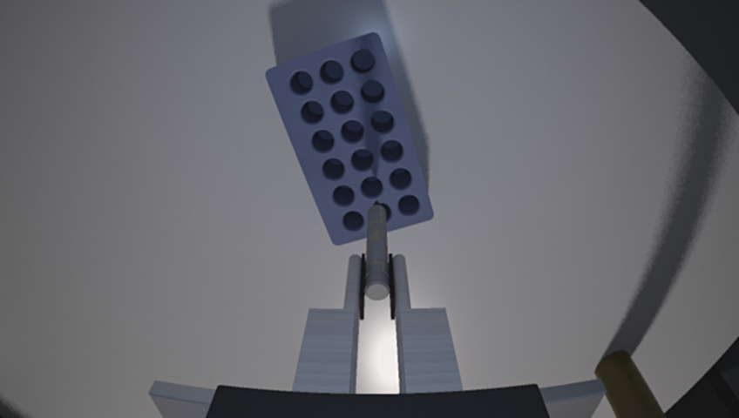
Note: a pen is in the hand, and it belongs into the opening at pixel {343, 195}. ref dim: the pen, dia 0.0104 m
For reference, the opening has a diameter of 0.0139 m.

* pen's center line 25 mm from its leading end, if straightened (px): (376, 219)
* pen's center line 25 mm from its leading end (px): (376, 219)

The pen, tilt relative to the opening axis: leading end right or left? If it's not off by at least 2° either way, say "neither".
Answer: neither
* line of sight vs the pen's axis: 24°

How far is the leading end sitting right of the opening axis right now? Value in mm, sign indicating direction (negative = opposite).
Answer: 21.1

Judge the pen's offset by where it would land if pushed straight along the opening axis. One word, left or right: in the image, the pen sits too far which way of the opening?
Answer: right
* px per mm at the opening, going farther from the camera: 1.4
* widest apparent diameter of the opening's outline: 22 px
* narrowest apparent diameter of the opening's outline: 20 px
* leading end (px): (376, 201)
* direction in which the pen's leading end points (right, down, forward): [0.01, -0.42, 0.91]
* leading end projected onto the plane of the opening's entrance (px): (376, 195)
